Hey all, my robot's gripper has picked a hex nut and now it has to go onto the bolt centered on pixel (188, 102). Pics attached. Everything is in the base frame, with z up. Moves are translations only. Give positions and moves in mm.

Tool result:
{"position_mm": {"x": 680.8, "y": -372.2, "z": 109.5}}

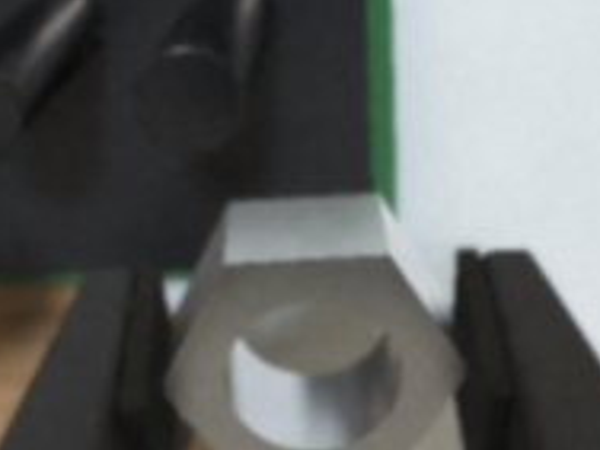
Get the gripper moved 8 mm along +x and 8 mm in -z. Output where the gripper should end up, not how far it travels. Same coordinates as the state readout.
{"x": 688.8, "y": -372.2, "z": 101.5}
